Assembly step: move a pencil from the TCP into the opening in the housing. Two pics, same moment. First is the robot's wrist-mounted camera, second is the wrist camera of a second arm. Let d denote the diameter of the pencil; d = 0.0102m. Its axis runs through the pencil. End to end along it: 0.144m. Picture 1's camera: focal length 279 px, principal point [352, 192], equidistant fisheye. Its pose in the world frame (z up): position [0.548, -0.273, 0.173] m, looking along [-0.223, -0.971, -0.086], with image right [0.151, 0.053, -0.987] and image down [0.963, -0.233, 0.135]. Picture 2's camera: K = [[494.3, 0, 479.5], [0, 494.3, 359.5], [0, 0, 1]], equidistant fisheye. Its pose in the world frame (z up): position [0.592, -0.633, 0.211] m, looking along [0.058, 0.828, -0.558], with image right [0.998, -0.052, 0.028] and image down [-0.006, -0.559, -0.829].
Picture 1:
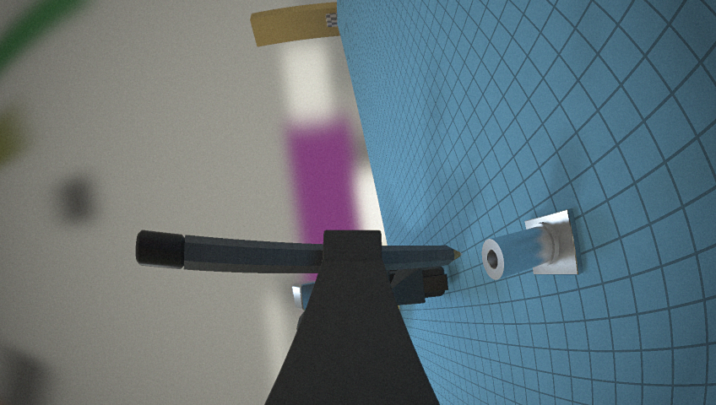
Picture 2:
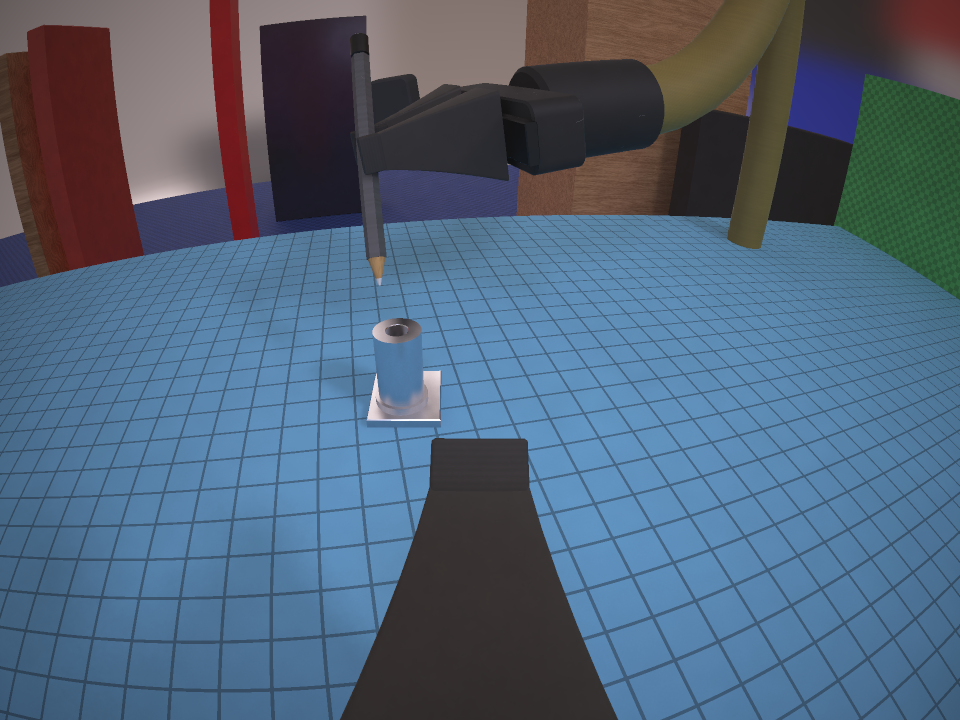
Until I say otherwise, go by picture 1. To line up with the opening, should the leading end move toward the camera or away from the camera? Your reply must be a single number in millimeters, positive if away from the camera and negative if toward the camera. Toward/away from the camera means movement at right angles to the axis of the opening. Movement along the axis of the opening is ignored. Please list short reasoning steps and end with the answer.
Picture 1: leading end at [461, 254], opening at [492, 259]
Picture 2: leading end at [379, 285], opening at [396, 330]
Let g be the gap along the axis, d the offset away from picture 1's camera, and s the offset downward in picture 1
s ≈ -7.2 mm
In picture 1 it looks 15.7 mm out along the axis: 0.86 g + 0.51 d + 0.01 s = 15.7
In picture 2 it looks 22.4 mm out along the axis: 0.86 g - 0.5 d - 0.02 s = 22.4
Solving: g = 22.1 mm, d = -6.4 mm
=> 6.4
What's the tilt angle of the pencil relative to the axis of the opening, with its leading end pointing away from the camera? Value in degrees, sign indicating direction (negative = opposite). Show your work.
If it were straight, the pencil would be seen about 65° from end-on
It's seen about 34° from end-on
Its rear end leans 65 - 34 = 31° toward the camera, so its leading end points away from the camera
=> 31
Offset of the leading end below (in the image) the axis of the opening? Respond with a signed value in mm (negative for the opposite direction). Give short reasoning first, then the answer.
Leading end at [461, 254], opening at [492, 259]
Gap along the axis ≈ 22.1 mm
Pushed straight in, it lands at [495, 246]
Its miss has a component of 12.3 px up in the image
Scale that way ≈ 1.71 px/mm
Offset = 12.3 / 1.71 = 7.2 mm
=> -7.2
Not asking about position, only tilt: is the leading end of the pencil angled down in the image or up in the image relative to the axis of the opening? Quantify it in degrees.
Down, 4°
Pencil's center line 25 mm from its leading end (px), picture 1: [432, 256]
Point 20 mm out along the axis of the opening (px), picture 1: [463, 267]
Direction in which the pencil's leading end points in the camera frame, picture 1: [0.83, 0.12, 0.55]
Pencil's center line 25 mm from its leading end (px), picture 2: [374, 235]
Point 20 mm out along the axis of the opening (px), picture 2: [394, 294]
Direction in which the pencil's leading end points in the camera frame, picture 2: [0.13, 0.99, 0.05]
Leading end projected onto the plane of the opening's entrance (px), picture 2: [382, 324]
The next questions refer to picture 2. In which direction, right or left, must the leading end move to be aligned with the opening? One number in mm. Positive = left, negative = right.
-6.9
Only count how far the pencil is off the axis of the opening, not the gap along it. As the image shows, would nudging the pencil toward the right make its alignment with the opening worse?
No
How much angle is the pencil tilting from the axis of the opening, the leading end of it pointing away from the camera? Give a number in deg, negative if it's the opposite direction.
-32
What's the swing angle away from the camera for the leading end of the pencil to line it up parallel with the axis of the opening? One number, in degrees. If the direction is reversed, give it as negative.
32
